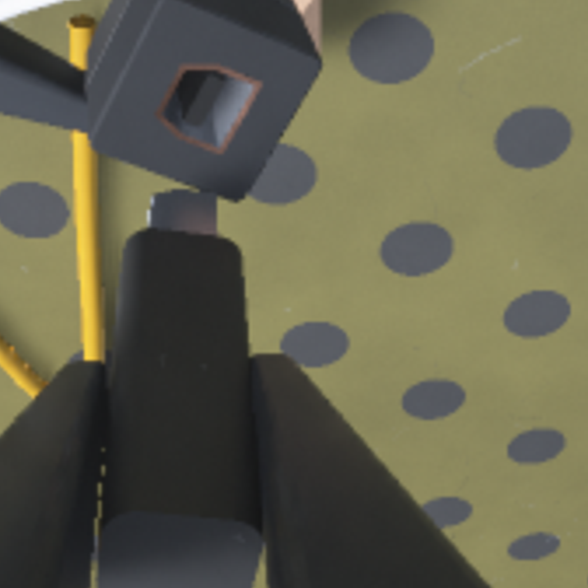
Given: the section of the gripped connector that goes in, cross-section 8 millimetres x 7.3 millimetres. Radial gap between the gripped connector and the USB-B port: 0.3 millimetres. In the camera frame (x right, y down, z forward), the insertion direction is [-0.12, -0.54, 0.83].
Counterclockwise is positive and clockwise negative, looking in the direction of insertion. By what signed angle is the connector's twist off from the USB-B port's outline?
+18°

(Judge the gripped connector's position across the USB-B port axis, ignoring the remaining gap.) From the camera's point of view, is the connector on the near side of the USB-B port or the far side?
The far side.

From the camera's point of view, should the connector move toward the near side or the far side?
Toward the near side.

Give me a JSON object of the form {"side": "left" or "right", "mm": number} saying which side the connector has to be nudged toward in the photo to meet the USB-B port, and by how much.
{"side": "right", "mm": 5.3}

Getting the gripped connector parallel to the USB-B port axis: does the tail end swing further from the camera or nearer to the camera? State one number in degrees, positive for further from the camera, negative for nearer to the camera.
3

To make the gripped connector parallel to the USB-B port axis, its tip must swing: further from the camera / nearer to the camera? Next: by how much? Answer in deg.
3 degrees nearer

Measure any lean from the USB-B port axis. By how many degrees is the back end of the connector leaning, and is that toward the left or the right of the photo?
5°, toward the left.
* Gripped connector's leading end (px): (180, 217)
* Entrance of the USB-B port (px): (205, 104)
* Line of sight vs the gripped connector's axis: 31 degrees
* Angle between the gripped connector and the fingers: 10 degrees
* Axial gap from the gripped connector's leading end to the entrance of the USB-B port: 0.9 mm
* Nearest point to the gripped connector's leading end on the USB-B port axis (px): (206, 108)
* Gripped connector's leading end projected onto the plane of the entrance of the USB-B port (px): (179, 213)
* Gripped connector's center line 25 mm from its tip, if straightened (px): (202, 355)
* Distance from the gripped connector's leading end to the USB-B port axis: 14.5 mm
